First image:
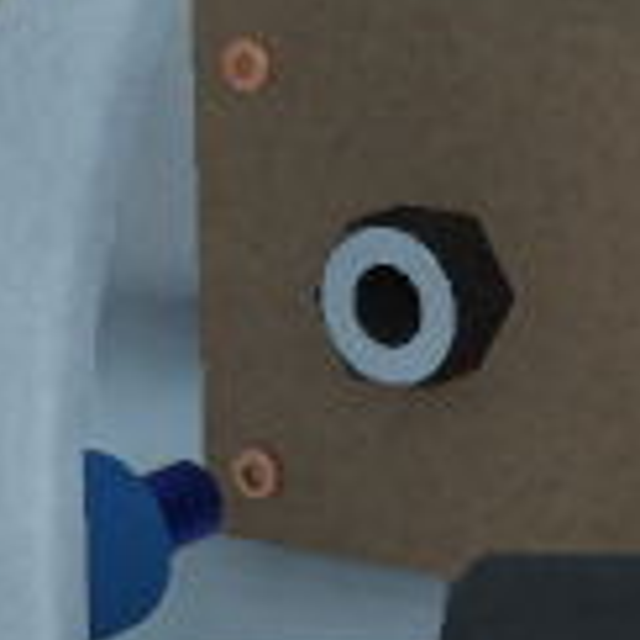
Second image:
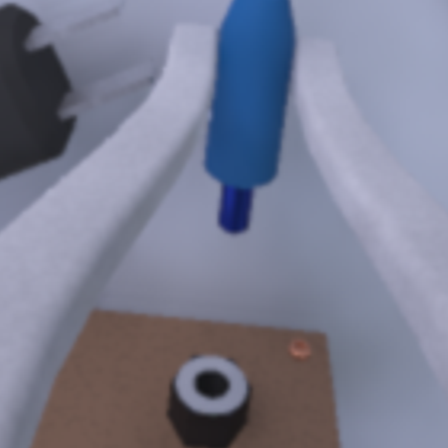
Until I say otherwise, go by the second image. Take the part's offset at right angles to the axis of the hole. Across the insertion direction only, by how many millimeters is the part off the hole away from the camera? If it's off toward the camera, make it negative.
+8.4 mm
